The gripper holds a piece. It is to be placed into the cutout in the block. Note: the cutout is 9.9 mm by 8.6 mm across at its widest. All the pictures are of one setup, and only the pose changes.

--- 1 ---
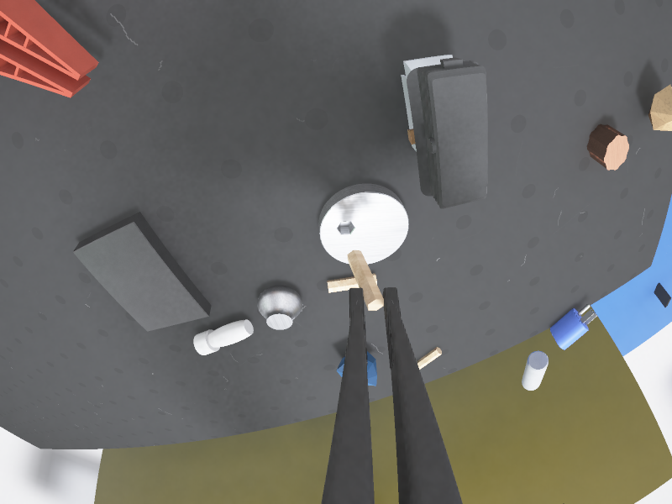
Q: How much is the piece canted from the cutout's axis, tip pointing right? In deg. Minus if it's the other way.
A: -8
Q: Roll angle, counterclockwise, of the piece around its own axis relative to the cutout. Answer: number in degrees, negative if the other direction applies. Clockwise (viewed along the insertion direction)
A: -22

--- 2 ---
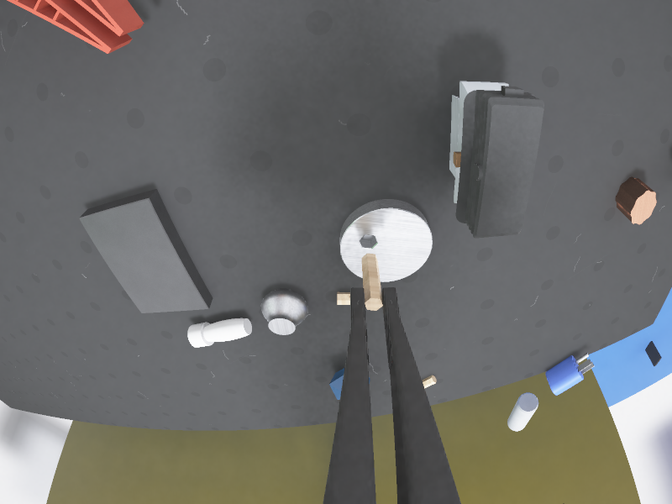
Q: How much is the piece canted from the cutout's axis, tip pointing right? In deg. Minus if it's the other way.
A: 1
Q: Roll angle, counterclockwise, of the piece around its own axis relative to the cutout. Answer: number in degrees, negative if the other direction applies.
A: -2

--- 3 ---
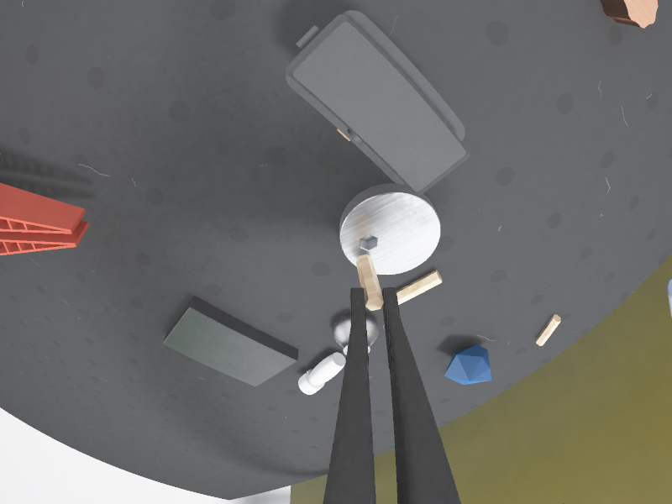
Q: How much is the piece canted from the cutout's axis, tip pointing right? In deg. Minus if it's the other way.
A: -5
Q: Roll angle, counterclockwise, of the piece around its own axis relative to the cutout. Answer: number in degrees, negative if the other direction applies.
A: -20

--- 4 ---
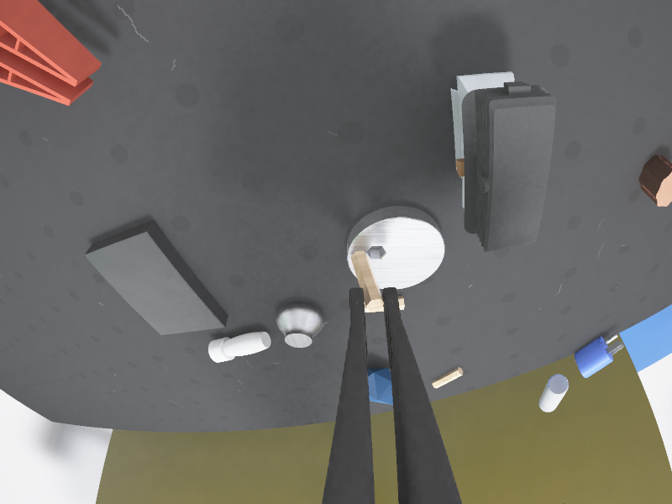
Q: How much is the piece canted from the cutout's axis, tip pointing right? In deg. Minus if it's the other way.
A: -10
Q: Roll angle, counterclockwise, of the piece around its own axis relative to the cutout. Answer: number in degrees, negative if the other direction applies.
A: 0

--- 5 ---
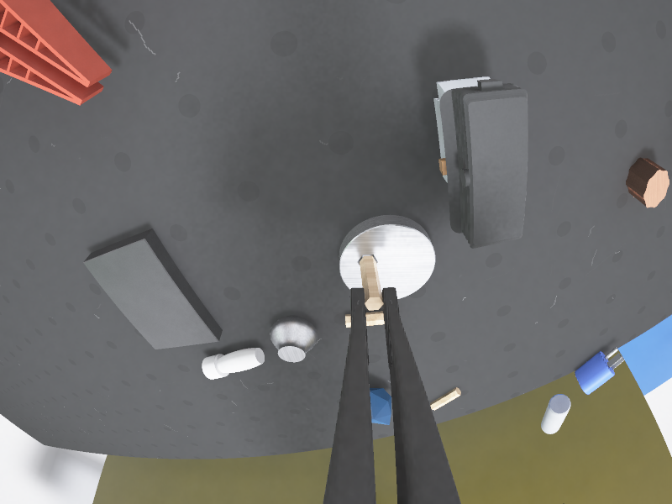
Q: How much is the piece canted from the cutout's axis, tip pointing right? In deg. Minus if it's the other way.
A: -1
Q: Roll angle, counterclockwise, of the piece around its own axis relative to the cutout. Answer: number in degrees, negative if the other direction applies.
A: 0

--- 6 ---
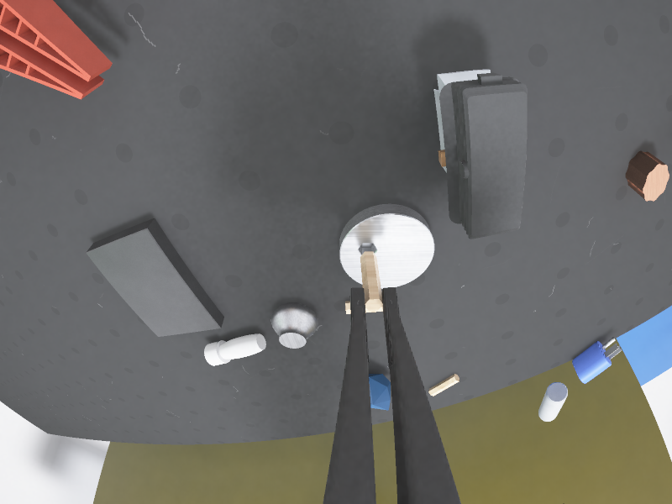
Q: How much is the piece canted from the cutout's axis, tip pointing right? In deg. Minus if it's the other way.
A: 0
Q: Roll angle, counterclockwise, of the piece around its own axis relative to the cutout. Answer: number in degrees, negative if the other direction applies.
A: 0

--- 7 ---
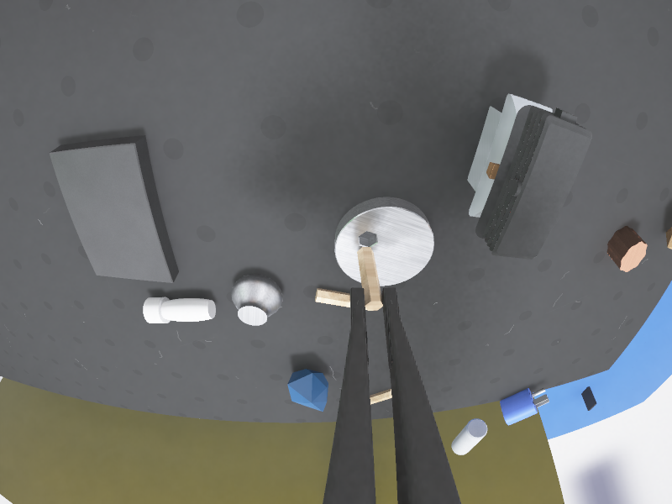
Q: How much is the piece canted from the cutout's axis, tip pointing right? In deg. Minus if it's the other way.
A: -2
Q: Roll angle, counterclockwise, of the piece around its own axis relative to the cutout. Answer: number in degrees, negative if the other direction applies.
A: 14

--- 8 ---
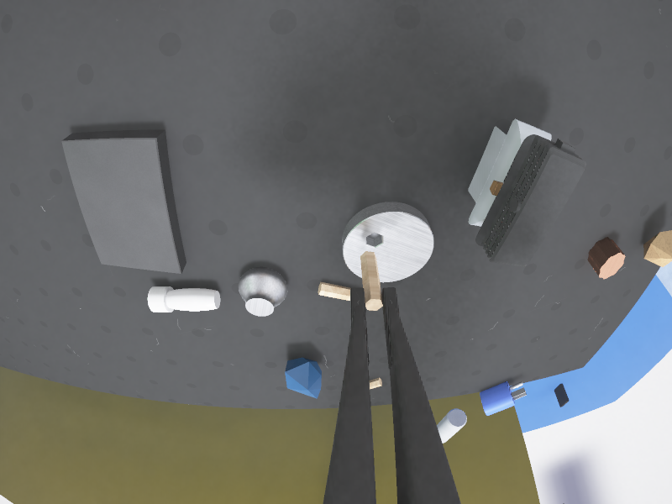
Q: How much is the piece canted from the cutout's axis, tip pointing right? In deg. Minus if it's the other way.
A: 1
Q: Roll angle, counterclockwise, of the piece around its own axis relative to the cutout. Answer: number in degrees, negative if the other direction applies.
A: 15
